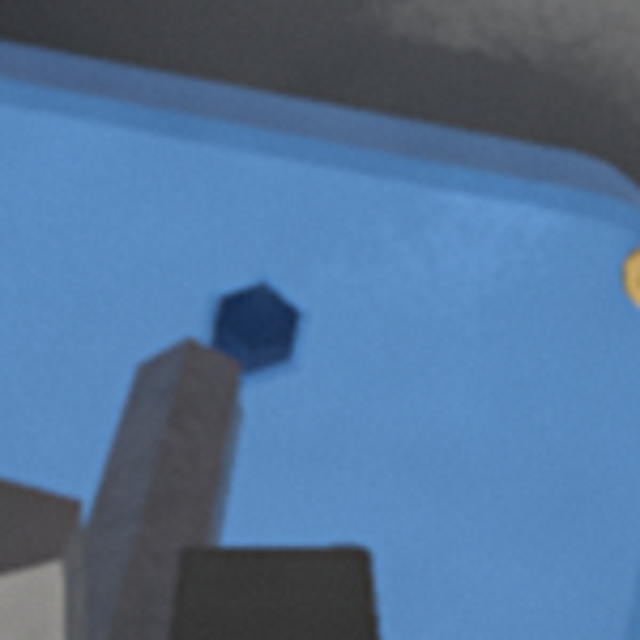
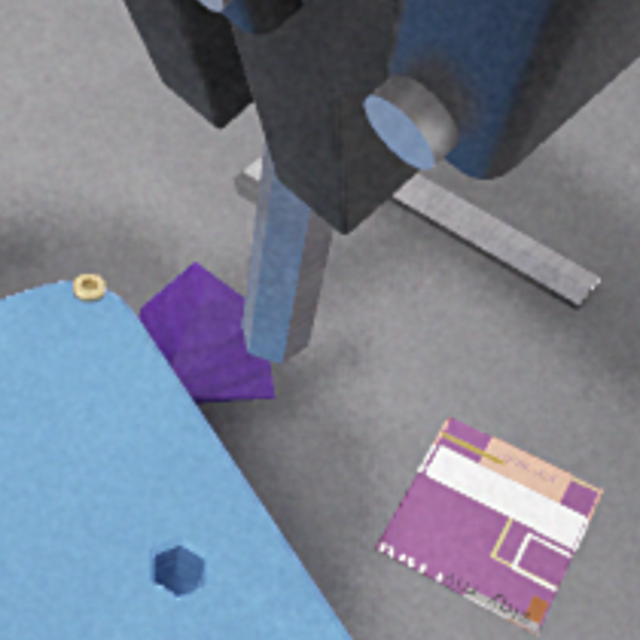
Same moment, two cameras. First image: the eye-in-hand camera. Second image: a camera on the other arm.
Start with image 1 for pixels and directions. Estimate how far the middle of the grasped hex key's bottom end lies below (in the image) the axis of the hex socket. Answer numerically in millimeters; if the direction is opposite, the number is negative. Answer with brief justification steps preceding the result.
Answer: Tip at x=190, y=390, hex socket at x=254, y=330
Gap along the axis ≈ 43.2 mm
Pushed straight in, it lands at x=248, y=257
Its miss has a component of 73.0 px toward the top of the picture
Scale that way ≈ 12.15 px/mm
Offset = 73.0 / 12.15 = 6.0 mm
Final answer: -6.0
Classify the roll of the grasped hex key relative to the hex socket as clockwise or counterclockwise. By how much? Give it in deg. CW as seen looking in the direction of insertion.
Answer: Counterclockwise, 11 degrees
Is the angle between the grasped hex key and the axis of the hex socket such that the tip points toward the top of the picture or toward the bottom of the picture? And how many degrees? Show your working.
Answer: Tip at x=190, y=390
20 mm back along its center line: x=151, y=545
If it were straight, that would be at x=147, y=490
The difference has a component of 56.8 px toward the bottom of the picture
At about 19.67 px/mm, that's 56.8 / 19.67 = 2.9 mm
Its rear end leans asin(2.9 / 20) = 8° that way, so its tip points toward the top of the picture
Final answer: Up, 8 degrees
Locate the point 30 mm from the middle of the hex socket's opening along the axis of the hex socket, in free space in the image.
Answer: x=219, y=429
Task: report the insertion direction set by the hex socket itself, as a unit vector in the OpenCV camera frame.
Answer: [-0.03, 0.00, 1.00]
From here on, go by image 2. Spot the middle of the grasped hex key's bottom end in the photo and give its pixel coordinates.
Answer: x=274, y=337
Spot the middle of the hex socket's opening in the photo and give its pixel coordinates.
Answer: x=180, y=567
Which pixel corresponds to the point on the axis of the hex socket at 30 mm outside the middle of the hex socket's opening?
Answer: x=215, y=439
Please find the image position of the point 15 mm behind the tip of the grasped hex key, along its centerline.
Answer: x=289, y=247
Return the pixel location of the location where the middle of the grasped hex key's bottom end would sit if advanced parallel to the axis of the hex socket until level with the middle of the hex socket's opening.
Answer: x=212, y=542
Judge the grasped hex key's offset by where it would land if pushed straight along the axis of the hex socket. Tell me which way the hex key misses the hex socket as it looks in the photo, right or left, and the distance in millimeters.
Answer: Right, 3.1 millimeters
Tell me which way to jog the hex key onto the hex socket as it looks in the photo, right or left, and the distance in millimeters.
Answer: Left, 3.1 millimeters
